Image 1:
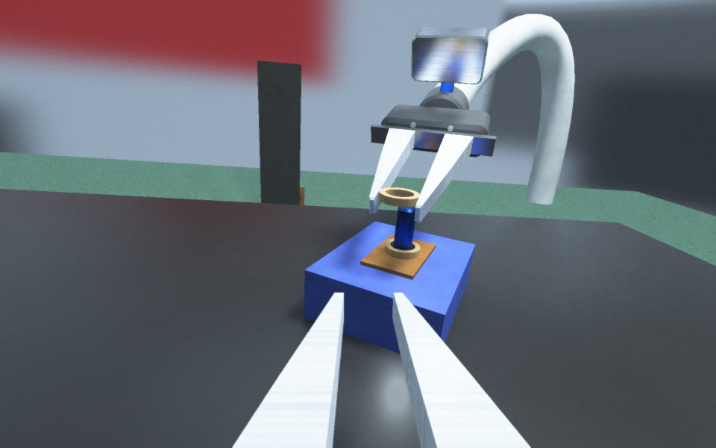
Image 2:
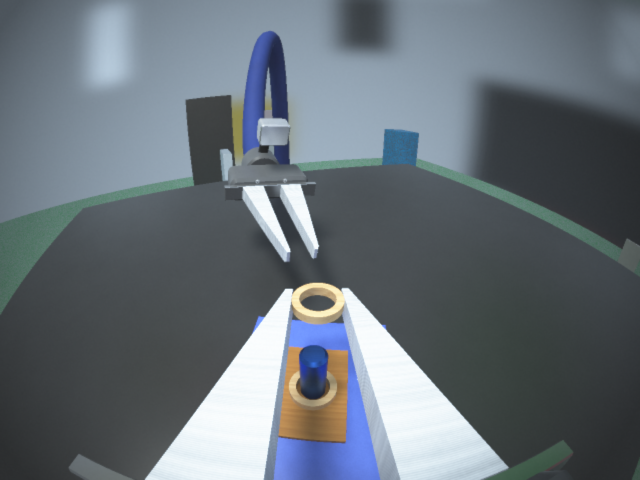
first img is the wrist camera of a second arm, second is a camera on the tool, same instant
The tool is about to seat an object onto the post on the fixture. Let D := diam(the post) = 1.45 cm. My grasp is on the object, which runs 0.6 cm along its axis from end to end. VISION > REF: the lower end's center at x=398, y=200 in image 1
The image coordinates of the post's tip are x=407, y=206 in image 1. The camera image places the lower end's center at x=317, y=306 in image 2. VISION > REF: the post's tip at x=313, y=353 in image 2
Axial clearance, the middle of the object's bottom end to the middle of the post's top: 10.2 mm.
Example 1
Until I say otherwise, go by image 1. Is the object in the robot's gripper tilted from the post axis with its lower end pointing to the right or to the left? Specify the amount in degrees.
0°
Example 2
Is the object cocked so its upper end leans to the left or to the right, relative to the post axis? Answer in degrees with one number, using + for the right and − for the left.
0
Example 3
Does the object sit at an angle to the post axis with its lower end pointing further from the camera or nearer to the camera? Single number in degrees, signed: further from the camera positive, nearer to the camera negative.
0
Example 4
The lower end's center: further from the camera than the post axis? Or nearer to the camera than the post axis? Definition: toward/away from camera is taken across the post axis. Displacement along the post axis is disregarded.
Nearer
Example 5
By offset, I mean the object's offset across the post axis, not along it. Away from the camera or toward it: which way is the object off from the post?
toward
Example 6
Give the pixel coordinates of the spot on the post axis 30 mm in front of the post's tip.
x=412, y=166
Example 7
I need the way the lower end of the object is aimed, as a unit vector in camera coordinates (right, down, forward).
[-0.07, 0.93, 0.35]
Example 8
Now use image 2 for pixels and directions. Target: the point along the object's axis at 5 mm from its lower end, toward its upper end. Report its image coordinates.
x=317, y=299
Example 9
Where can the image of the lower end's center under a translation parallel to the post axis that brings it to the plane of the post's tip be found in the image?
x=317, y=320
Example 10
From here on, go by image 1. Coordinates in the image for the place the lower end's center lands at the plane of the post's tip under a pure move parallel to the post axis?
x=397, y=215
